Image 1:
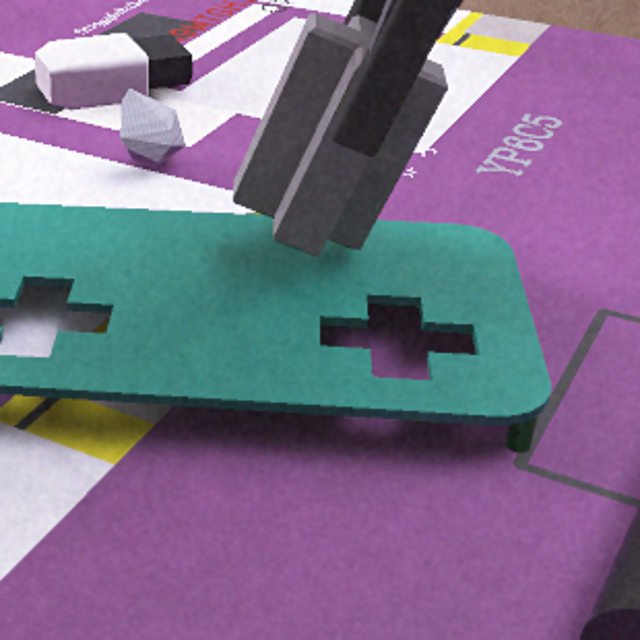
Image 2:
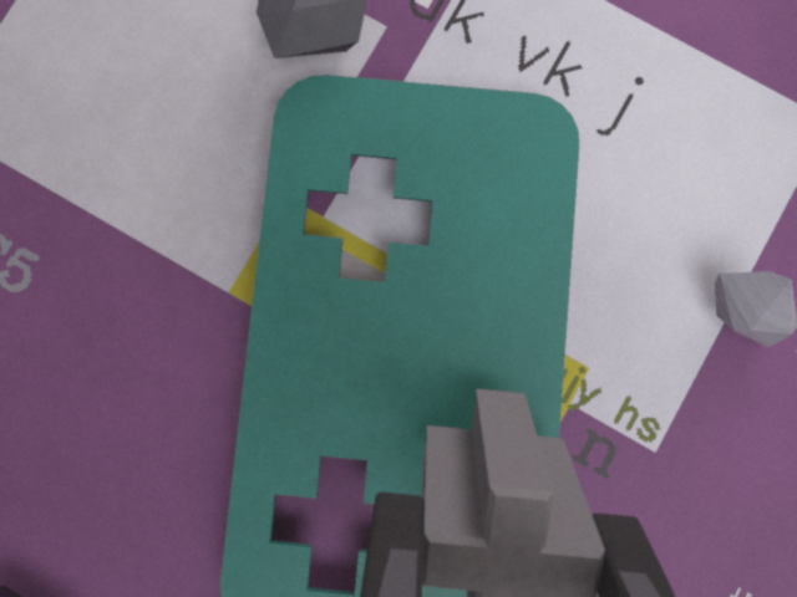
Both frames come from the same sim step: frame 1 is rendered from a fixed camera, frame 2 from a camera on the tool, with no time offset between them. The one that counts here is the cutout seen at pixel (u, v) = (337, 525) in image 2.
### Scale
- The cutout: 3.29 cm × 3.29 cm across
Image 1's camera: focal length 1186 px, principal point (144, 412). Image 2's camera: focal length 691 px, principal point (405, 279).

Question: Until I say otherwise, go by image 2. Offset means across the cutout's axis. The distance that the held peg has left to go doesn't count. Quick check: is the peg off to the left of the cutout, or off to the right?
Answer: It's off to the right.
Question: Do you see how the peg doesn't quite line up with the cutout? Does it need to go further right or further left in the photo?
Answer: It needs to go further left.
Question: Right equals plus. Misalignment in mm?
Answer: 37.7 mm
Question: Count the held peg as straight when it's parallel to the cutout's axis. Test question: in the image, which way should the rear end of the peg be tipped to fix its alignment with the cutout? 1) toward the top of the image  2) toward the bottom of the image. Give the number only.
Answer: 1
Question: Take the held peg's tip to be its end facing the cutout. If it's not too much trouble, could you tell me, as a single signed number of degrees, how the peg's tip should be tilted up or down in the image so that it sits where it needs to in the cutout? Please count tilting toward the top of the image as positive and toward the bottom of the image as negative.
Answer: -20°
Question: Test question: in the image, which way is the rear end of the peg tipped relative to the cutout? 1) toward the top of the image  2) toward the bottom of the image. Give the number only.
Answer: 2
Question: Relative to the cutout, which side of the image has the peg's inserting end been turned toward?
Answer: Right
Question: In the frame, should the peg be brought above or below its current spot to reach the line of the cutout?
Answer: Below
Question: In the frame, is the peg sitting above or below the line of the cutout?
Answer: Above
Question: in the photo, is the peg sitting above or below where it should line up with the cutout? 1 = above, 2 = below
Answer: 1
